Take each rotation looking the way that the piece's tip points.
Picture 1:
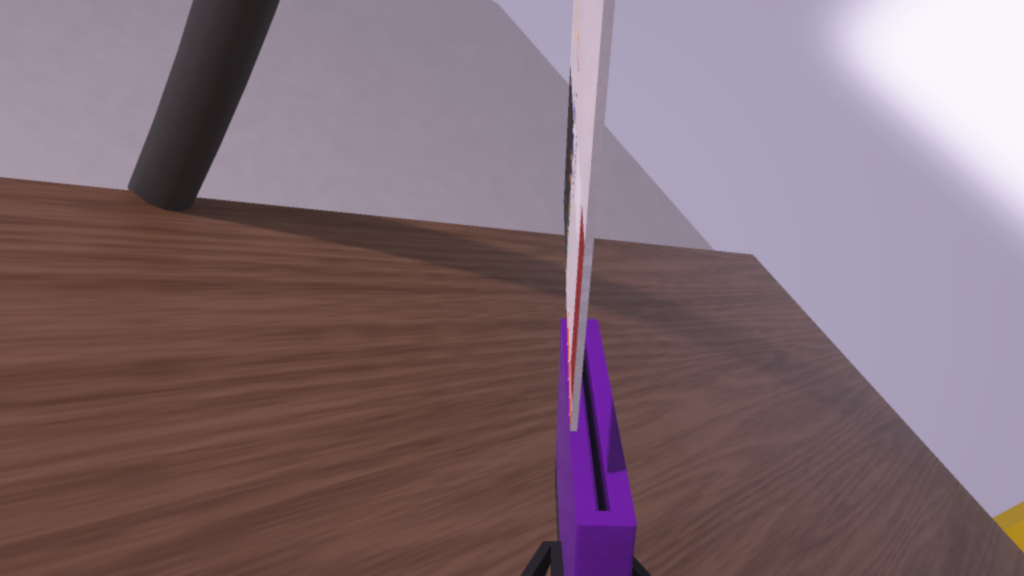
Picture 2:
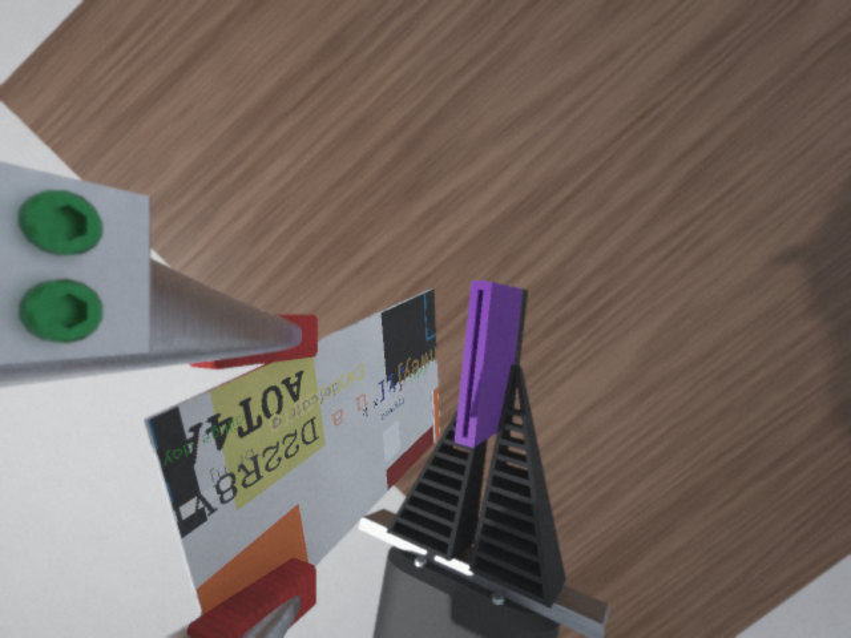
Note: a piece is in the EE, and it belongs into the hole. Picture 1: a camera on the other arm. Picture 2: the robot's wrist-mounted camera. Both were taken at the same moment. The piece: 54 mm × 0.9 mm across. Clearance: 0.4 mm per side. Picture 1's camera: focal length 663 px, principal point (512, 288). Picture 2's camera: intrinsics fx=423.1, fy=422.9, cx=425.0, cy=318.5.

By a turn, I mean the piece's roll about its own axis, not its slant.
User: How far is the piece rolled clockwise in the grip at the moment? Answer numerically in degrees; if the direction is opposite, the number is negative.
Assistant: +7
